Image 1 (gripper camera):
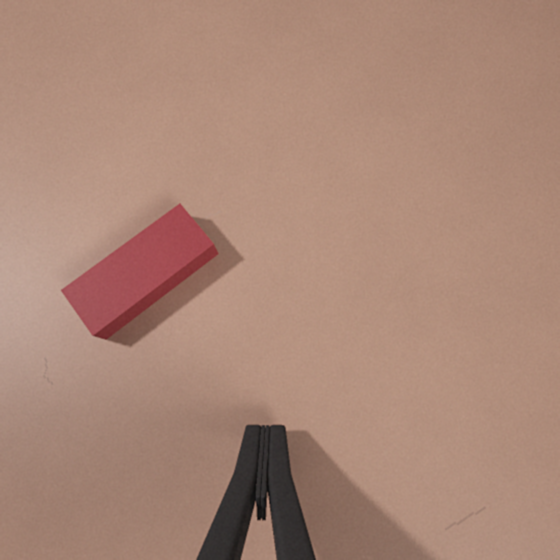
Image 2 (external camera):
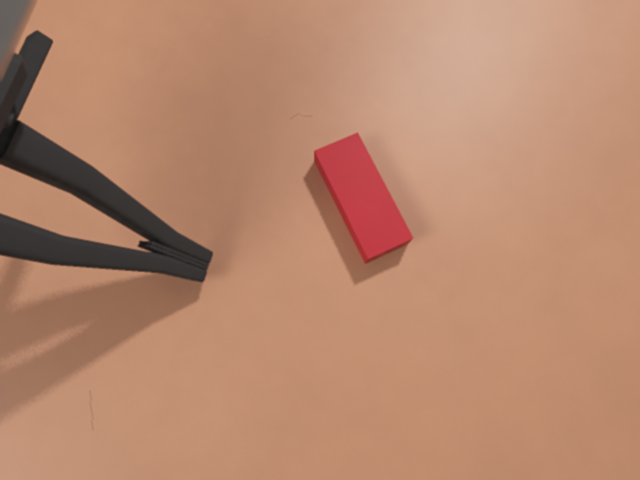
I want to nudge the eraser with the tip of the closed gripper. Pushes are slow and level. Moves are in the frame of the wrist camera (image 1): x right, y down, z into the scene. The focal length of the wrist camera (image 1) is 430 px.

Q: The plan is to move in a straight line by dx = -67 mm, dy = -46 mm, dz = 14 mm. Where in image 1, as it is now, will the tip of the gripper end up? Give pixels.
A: (101, 309)

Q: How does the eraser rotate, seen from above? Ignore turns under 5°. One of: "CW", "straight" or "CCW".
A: CW

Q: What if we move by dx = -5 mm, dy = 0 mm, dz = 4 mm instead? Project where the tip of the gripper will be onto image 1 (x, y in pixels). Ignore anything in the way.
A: (253, 431)
